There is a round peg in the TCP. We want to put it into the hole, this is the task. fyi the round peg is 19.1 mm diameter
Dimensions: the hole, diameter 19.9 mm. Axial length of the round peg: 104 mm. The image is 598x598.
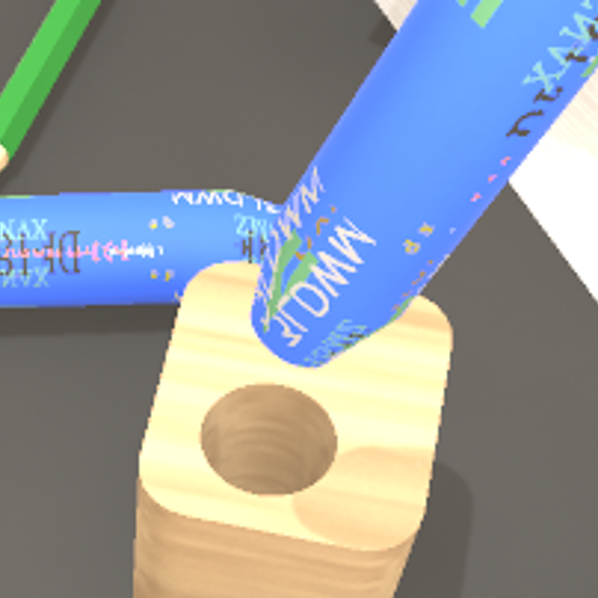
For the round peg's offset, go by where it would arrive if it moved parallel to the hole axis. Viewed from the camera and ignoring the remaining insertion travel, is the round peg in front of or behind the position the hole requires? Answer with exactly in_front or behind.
in_front
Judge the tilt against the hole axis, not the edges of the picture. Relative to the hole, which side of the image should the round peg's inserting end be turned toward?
Right
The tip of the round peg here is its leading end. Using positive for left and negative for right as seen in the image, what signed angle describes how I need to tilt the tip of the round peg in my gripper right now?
-21.9°
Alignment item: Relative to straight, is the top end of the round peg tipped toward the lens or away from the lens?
The top end is tipped 13.8° away from the lens.
